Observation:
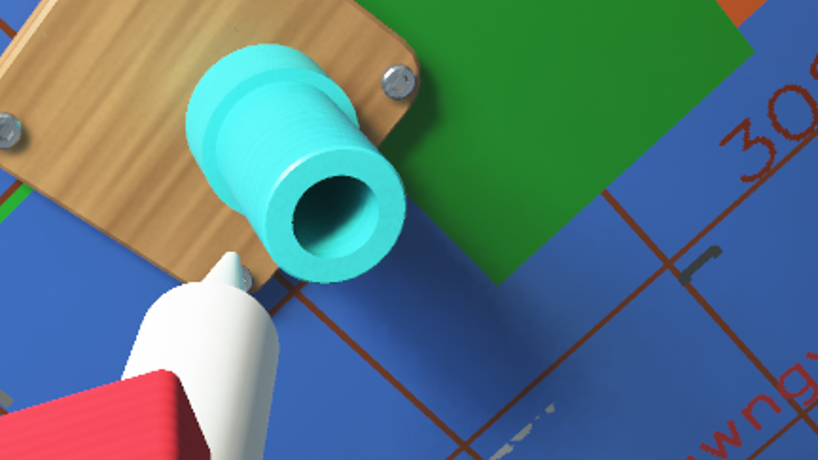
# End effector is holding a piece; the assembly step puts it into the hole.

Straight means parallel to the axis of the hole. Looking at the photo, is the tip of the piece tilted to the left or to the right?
To the right.
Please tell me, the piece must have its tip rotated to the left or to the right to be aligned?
To the left.
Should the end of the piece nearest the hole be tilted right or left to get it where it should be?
left
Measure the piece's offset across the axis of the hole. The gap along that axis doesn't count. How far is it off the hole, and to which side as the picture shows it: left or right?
14.0 mm to the left
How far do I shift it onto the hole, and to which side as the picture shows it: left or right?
14.0 mm to the right
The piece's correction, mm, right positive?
14.0 mm
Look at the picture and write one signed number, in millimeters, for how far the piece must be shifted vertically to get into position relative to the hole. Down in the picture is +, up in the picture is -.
-4.5 mm
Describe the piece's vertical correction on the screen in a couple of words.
Move it up
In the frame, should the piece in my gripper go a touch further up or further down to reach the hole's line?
up
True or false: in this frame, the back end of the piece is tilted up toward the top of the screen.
True
